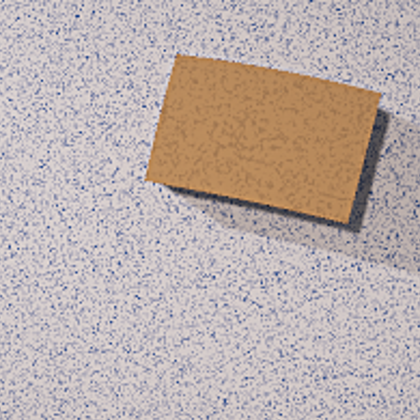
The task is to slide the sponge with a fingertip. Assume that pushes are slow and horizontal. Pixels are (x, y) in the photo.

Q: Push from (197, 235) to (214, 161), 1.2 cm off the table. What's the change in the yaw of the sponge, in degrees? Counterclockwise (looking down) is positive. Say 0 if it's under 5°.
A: -15
